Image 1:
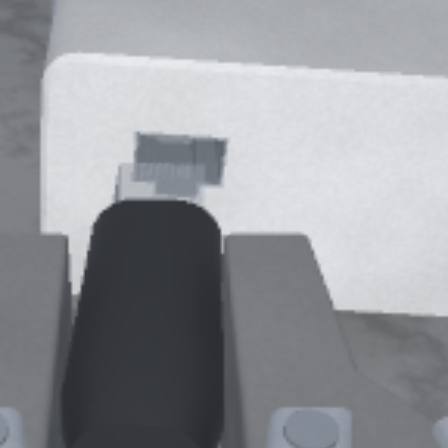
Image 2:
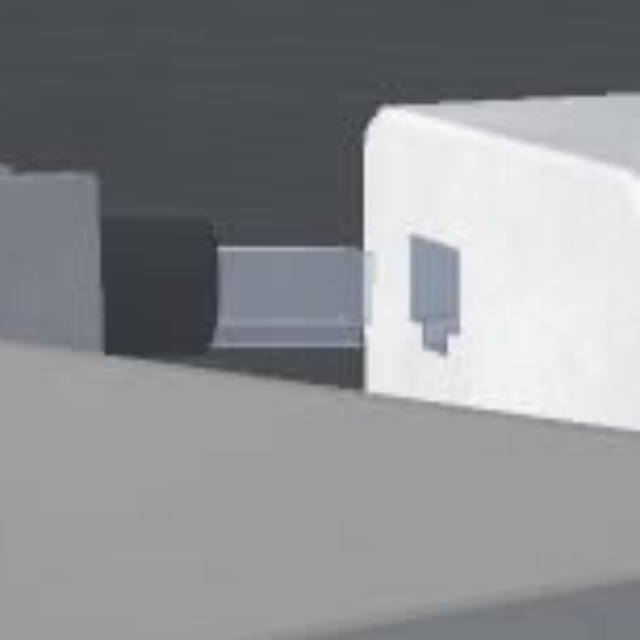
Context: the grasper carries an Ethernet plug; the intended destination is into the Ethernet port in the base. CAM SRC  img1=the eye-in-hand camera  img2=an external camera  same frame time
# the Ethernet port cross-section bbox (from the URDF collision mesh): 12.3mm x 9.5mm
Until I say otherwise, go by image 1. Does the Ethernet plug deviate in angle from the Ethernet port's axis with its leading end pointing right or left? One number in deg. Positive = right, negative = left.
+3
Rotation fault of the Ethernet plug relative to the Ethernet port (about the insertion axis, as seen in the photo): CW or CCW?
CCW
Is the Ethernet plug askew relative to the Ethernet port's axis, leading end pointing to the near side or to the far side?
Far side
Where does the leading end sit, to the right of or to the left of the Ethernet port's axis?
Left
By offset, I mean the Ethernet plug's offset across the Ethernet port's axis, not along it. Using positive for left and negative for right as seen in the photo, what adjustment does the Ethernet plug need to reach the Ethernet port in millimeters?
-2.6 mm
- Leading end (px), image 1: [161, 184]
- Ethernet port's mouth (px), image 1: [179, 160]
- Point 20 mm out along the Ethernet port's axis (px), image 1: [183, 241]
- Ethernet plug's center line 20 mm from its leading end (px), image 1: [154, 264]
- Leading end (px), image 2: [356, 285]
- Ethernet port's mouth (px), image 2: [434, 284]
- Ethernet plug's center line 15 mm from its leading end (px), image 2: [197, 285]
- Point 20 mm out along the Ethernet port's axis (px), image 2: [226, 296]
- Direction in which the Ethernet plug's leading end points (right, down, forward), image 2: [0.99, -0.01, 0.17]
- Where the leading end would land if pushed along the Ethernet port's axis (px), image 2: [424, 281]
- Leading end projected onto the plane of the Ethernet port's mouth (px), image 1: [161, 159]
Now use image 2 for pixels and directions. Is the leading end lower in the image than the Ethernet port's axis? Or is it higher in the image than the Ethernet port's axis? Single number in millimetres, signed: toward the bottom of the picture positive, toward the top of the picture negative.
-0.3
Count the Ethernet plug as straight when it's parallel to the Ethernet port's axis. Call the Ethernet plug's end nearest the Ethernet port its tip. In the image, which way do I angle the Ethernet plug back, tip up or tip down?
Tip up
